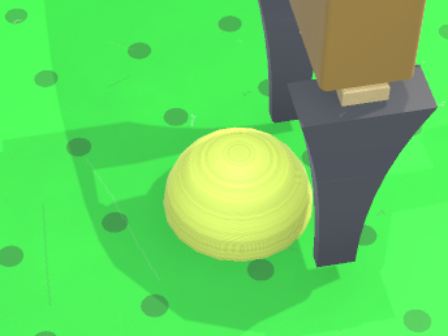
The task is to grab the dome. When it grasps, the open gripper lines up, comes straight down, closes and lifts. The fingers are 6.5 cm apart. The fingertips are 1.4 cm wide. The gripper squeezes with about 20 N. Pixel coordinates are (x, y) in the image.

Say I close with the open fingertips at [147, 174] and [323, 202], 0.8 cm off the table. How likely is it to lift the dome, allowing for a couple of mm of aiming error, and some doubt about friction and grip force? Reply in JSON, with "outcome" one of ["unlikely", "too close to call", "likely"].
{"outcome": "likely"}
